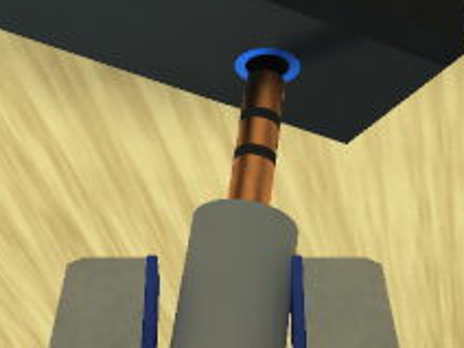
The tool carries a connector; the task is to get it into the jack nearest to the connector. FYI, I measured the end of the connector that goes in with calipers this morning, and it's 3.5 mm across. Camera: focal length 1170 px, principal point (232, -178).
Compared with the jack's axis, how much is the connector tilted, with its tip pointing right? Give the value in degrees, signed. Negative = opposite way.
+6
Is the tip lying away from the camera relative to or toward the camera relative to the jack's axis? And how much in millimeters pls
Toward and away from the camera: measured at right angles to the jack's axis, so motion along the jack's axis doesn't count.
toward, 0.6 mm
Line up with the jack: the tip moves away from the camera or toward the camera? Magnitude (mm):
away, 0.6 mm
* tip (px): (266, 76)
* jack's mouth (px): (267, 66)
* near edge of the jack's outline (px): (267, 53)
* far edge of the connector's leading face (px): (266, 84)
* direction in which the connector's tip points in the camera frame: [0.14, -0.69, 0.71]
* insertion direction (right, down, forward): [0.03, -0.71, 0.70]
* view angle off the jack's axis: 57 deg
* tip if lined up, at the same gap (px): (267, 79)
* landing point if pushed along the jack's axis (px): (266, 62)
